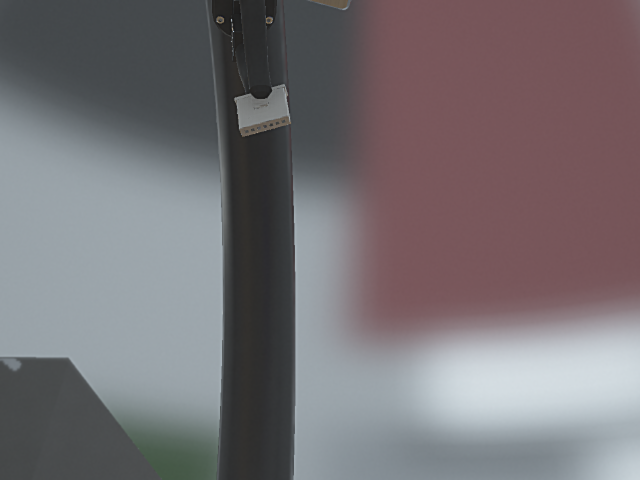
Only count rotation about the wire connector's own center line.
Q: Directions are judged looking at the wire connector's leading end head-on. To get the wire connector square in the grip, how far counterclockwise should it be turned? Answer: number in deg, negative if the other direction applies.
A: -18.8

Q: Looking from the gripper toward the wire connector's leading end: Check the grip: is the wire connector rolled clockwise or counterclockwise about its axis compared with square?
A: Clockwise

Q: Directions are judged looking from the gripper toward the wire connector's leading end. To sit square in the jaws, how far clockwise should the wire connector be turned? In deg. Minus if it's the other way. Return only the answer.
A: -18.8
